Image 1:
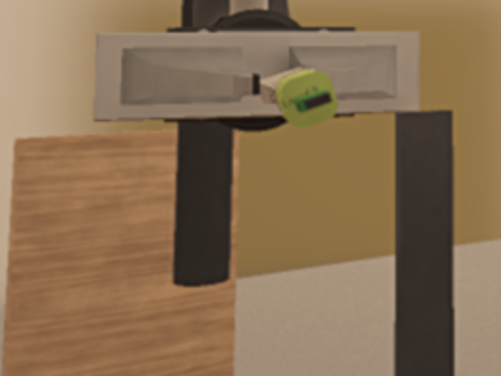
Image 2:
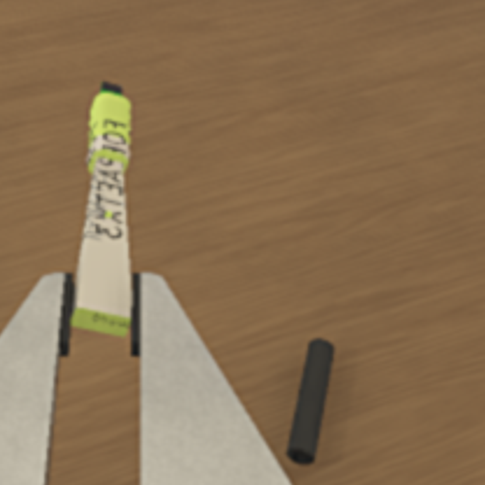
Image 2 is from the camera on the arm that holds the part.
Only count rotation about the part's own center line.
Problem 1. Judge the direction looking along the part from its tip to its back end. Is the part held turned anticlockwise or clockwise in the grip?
anticlockwise
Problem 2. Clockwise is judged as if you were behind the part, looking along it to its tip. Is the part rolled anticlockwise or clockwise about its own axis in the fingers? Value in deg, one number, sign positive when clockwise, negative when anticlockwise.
18
